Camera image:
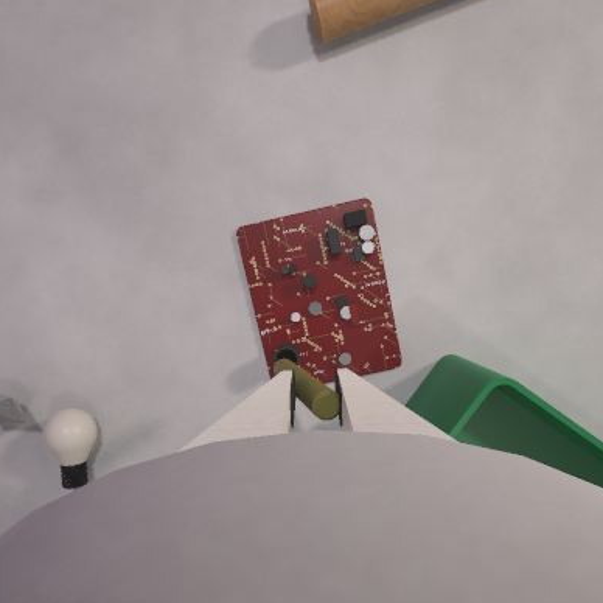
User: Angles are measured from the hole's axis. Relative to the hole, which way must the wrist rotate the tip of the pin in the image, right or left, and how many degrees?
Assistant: Right, 14.5 degrees
